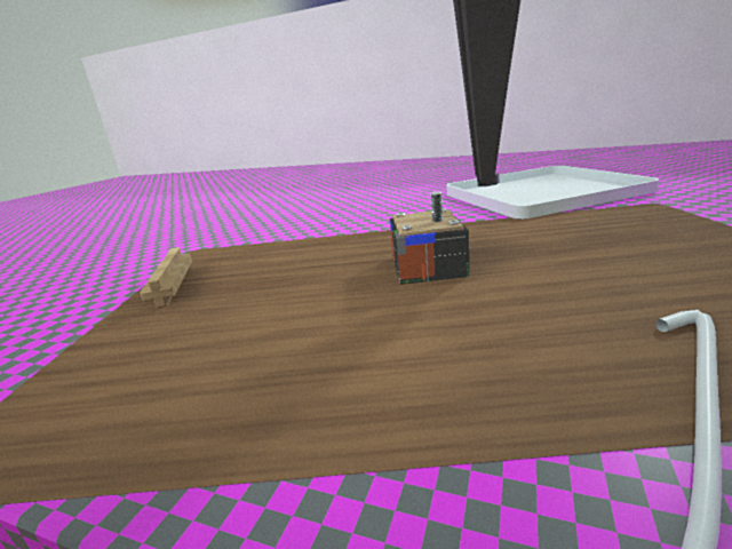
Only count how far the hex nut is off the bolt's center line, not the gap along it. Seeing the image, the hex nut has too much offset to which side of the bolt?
The right
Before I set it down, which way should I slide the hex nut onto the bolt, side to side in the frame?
Left
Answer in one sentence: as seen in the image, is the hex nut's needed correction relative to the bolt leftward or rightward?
Its needed correction is leftward.
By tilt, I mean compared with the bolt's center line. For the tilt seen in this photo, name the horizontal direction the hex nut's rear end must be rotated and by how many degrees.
Right, 5°
